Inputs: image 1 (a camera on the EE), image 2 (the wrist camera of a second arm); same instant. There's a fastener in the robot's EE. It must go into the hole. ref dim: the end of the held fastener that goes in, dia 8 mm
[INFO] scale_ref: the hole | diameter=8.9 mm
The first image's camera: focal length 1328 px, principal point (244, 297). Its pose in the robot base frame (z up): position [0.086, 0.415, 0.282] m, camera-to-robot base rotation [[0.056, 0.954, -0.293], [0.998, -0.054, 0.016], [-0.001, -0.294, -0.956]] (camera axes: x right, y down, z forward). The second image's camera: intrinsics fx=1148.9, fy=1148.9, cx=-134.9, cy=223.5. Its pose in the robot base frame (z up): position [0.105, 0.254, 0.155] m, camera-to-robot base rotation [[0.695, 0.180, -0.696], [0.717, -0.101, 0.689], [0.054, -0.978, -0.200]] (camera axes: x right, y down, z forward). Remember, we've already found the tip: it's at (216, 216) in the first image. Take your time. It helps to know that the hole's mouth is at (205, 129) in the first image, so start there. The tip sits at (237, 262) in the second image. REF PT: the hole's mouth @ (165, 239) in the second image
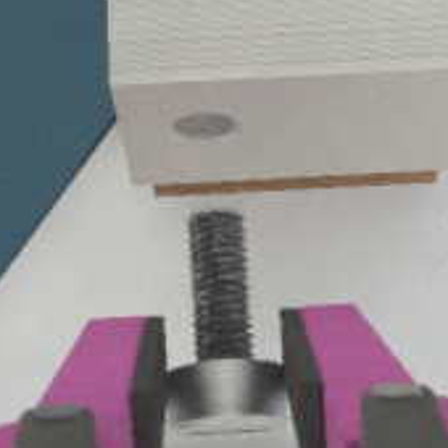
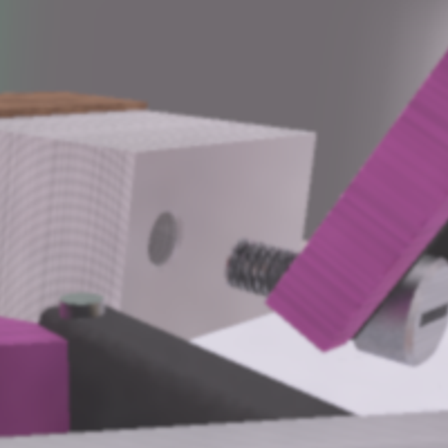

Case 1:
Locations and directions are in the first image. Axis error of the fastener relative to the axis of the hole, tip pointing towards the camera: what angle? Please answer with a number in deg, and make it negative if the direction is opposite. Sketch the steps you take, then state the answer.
Tip at (216, 216)
20 mm back along its center line: (224, 362)
If it were straight, that would be at (223, 361)
The difference has a component of 1.6 px away from the camera
At about 1.92 px/mm, that's 1.6 / 1.92 = 0.8 mm
Its tail end leans asin(0.8 / 20) = 2° that way, so its tip points towards the camera
Answer: 2

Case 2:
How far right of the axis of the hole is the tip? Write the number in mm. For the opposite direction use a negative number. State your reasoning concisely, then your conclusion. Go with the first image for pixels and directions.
Tip at (216, 216), hole at (205, 129)
Gap along the axis ≈ 12.0 mm
Pushed straight in, it lands at (211, 133)
Its miss has a component of 6.5 px right
Scale that way ≈ 7.42 px/mm
Offset = 6.5 / 7.42 = 0.9 mm
Answer: 0.9

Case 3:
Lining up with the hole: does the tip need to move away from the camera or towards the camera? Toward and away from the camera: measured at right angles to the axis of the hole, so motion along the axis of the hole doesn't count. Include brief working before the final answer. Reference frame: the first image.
The first image: tip at (216, 216), hole at (205, 129)
The second image: tip at (237, 262), hole at (165, 239)
Let g be the gap along the axis, d the offset away from the first image's camera, and s the offset to the right in the first image
s ≈ 0.9 mm
In the first image it looks 11.5 mm out along the axis: 0.91 g + 0.41 d = 11.5
In the second image it looks 1.1 mm across the axis (down is positive): 0.98 d - 0.22 s = 1.1
Solving: g = 12.0 mm, d = 1.3 mm
Answer: Towards
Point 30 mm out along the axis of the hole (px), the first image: (216, 344)
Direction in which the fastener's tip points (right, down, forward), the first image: [-0.06, -0.97, 0.25]
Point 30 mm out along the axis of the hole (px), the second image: (352, 280)
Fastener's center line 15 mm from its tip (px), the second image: (333, 288)
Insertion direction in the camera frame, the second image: [-0.69, -0.18, 0.70]
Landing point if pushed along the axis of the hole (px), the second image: (167, 247)

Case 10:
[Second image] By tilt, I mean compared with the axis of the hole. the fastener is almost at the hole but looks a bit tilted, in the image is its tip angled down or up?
its tip is angled up.

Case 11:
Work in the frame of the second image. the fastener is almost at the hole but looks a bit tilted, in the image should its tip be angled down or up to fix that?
its tip should be angled down.
